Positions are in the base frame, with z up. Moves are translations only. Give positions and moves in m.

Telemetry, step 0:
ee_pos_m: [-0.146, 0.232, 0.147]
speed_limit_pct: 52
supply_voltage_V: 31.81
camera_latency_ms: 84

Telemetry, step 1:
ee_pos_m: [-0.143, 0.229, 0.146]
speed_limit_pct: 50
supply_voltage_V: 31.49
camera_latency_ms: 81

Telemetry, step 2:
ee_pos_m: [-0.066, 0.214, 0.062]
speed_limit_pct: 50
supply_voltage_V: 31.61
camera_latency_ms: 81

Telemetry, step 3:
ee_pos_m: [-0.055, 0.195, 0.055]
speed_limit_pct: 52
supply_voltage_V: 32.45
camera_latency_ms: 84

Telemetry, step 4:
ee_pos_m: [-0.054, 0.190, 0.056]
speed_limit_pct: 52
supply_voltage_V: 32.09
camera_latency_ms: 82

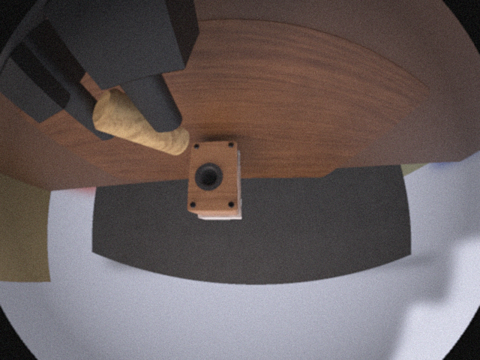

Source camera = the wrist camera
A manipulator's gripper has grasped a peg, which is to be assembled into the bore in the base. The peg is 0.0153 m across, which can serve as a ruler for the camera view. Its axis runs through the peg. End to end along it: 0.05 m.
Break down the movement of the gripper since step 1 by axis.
[0.089, -0.039, -0.090]
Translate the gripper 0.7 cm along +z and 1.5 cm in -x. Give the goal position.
[-0.069, 0.190, 0.063]
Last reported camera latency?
82 ms
